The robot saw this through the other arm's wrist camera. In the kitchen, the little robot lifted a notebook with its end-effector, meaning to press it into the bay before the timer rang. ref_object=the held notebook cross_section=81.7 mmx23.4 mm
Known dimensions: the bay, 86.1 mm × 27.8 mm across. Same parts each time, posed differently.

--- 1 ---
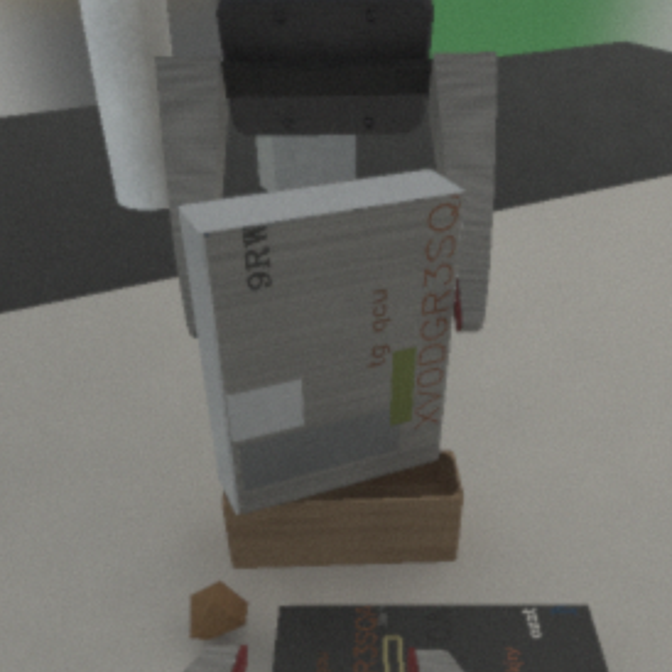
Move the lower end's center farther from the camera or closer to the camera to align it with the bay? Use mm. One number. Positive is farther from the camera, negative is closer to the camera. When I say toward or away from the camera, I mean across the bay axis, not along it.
-1.3
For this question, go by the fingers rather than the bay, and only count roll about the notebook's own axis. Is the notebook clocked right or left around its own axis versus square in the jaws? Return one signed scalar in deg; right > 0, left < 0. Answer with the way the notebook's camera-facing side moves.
22
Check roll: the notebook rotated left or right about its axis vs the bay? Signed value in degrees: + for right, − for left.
22
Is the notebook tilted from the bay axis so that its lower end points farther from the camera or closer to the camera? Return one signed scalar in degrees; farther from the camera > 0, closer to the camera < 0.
1
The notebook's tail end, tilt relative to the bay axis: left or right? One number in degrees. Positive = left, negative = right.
-1
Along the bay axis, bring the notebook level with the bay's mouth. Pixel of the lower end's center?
(332,474)

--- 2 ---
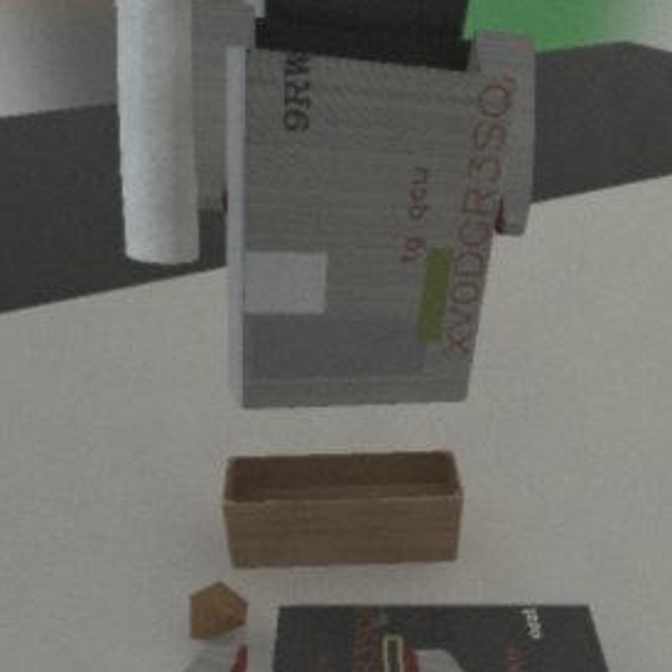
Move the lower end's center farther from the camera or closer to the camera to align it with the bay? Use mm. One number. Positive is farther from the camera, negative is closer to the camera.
-2.2
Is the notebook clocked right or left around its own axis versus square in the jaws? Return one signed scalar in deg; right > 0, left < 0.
16
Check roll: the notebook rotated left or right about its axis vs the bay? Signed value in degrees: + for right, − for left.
15
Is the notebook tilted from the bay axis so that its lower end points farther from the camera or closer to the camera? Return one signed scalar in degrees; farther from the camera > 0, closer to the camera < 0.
-11
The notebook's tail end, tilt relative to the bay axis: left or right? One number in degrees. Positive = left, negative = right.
-5
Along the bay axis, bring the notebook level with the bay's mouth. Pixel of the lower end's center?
(351,472)

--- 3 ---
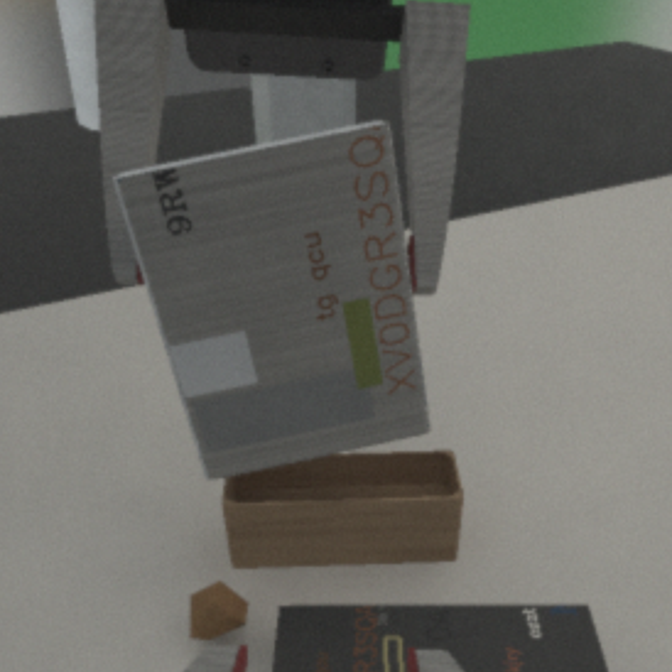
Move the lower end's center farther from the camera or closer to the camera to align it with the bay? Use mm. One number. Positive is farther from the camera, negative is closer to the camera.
-1.1
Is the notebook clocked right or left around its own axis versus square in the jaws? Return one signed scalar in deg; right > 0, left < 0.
4
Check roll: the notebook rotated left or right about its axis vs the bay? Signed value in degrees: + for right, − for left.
6
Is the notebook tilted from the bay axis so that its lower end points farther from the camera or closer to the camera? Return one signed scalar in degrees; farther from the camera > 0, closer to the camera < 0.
-11
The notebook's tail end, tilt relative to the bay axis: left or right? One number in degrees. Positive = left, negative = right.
9
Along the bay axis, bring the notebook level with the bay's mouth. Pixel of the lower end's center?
(318,475)

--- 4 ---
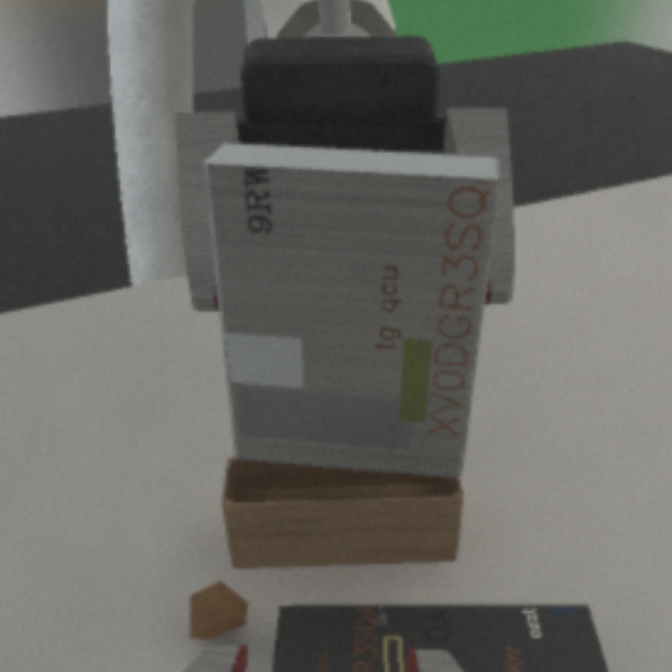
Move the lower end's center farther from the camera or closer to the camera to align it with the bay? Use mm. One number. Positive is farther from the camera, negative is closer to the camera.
0.7
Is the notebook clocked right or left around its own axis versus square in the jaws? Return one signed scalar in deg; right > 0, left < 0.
-9
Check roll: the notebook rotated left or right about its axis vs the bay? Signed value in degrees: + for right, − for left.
-9
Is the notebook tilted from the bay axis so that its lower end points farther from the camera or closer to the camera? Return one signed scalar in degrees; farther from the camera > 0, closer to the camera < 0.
-2
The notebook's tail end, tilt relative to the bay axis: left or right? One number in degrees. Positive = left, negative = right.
-1
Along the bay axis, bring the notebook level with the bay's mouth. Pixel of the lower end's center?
(351,477)

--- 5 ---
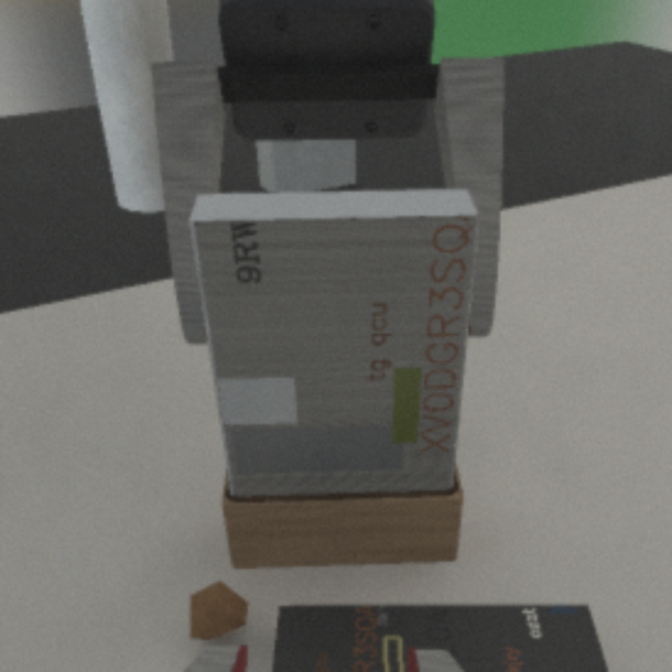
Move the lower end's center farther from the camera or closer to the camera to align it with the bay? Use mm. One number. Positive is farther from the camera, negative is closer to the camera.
0.0
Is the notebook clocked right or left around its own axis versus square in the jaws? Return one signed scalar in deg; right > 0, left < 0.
0
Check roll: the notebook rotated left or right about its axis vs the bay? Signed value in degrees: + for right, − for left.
0
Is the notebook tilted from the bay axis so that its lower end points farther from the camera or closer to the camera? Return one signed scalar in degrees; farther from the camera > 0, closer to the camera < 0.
0
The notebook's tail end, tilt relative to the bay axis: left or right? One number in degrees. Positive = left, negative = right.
0
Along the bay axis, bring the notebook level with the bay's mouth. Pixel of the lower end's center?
(342,476)

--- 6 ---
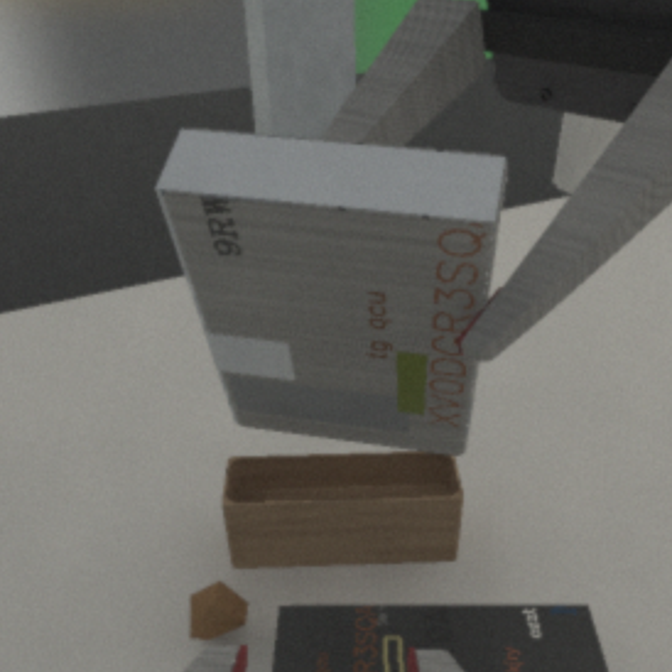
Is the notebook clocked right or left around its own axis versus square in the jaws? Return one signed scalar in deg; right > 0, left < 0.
27
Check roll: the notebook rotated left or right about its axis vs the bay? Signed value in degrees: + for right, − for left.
-14
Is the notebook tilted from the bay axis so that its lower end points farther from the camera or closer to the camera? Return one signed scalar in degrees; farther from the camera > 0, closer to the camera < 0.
22
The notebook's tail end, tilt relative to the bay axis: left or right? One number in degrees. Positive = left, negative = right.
3
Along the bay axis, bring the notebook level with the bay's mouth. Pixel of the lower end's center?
(354,476)

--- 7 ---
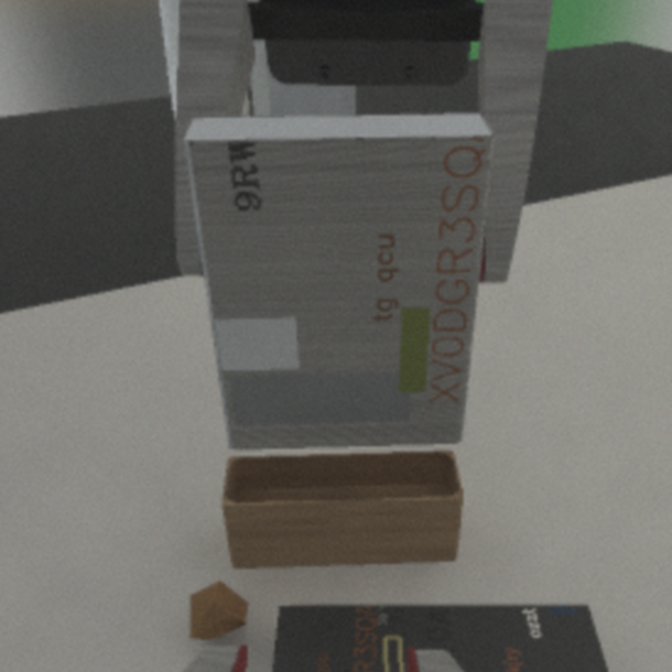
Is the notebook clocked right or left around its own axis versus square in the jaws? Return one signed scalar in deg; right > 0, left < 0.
6
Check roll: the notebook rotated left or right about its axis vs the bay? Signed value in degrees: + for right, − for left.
0
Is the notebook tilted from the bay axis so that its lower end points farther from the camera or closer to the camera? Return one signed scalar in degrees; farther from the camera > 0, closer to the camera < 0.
0
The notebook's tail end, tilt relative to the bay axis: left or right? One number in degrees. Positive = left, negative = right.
0
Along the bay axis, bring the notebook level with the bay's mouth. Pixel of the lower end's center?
(346,476)

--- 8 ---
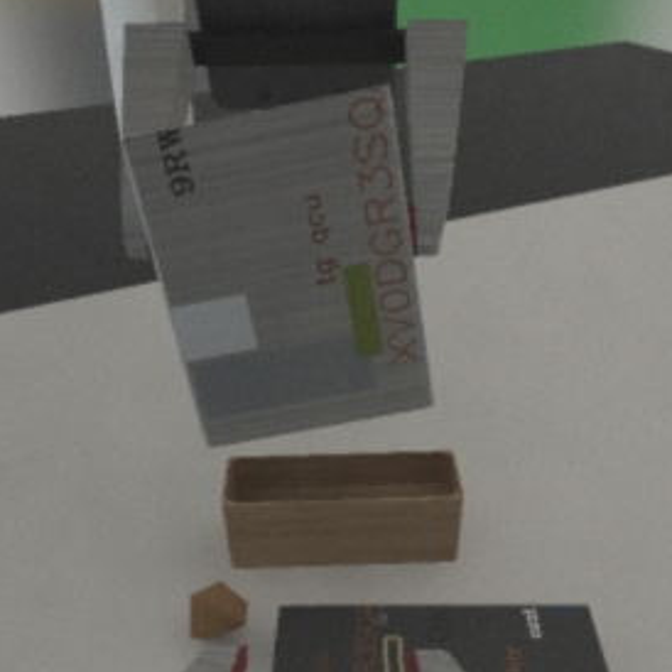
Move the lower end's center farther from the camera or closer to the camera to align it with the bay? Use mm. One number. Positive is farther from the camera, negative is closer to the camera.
-5.6
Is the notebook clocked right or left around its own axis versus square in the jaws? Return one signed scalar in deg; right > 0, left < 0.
2
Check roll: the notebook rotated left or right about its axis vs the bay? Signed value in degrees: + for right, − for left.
1
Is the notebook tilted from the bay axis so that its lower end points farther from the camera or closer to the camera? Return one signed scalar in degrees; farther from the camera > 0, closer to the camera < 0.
-17
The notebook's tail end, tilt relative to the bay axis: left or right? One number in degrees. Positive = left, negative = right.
9
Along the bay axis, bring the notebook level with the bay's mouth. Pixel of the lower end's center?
(322,468)
